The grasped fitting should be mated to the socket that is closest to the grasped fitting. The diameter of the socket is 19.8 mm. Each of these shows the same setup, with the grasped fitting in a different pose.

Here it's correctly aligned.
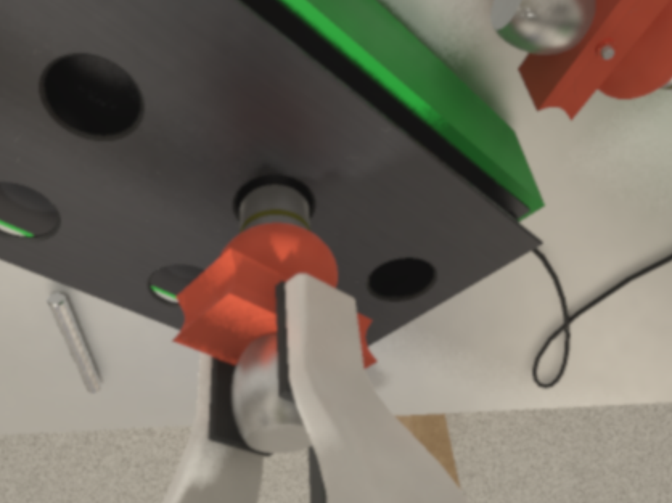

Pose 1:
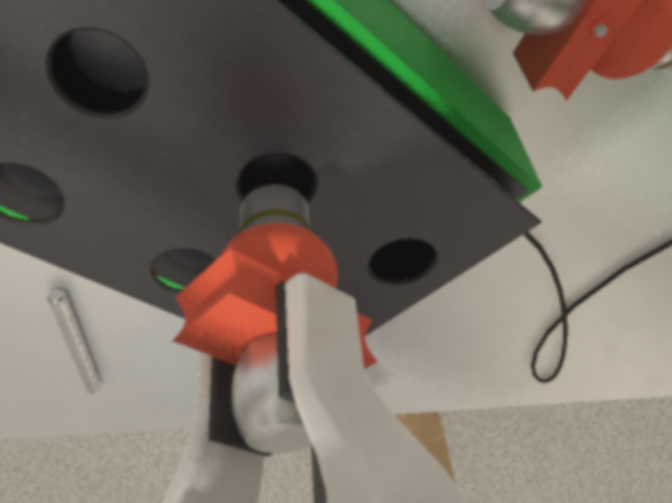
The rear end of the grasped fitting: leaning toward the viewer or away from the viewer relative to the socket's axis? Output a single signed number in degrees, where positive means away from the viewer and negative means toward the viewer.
+1
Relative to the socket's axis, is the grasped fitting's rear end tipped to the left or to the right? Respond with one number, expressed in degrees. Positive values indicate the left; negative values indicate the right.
+1
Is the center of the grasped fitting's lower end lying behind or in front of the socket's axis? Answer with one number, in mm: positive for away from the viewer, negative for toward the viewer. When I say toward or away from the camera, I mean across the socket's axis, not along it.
+2
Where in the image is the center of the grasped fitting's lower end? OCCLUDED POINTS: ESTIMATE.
(274, 209)
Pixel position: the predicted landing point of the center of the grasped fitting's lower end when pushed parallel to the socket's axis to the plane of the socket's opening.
(273, 192)
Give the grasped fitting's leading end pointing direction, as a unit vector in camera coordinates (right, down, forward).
[-0.04, -0.81, 0.59]
